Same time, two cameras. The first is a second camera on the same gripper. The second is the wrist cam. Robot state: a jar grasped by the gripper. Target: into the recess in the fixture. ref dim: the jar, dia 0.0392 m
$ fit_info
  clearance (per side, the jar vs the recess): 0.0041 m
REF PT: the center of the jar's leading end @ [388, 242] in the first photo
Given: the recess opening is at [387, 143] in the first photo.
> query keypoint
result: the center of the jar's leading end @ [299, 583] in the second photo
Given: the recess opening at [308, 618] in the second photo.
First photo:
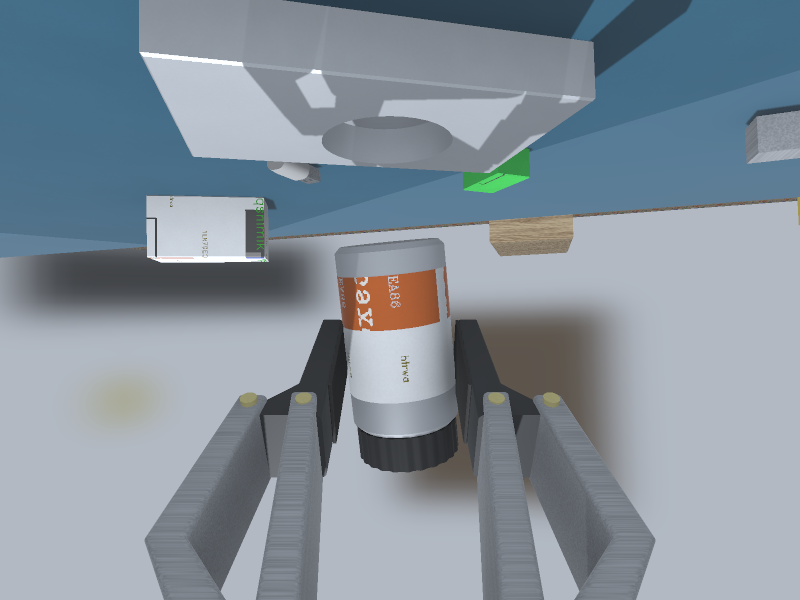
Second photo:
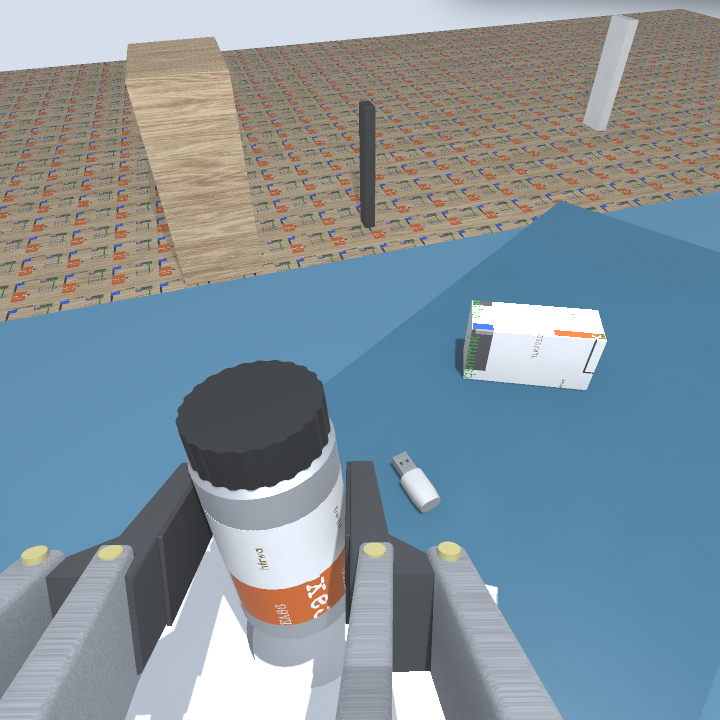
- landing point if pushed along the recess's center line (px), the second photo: [308, 624]
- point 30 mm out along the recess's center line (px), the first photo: [389, 224]
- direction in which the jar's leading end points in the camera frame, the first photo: [-0.10, -0.99, -0.14]

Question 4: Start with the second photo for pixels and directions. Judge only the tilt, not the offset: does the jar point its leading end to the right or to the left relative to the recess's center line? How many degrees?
1° right

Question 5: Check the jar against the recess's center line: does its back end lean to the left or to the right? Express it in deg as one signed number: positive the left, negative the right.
1

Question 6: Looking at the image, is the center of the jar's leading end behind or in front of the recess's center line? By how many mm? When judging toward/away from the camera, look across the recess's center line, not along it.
2.1 mm in front

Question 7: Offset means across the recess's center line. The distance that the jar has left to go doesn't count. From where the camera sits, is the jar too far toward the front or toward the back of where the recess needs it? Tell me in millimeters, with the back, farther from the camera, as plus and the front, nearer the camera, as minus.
-2.1 mm

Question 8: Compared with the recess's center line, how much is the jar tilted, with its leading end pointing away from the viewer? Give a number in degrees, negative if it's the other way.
-11

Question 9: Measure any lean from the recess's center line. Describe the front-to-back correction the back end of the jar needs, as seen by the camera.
Leaning toward the camera
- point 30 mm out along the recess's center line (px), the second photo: [301, 585]
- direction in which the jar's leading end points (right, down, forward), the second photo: [0.09, 0.83, 0.55]
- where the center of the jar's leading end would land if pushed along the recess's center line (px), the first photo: [386, 140]
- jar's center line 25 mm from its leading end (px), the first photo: [395, 311]

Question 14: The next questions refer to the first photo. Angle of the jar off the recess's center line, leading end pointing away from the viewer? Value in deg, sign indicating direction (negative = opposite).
-10

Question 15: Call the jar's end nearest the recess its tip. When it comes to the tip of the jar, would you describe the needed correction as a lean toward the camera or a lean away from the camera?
Away

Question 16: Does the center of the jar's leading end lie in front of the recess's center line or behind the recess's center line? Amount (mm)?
2.1 mm in front

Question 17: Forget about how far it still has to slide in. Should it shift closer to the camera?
No

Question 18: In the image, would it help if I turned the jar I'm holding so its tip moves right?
Yes
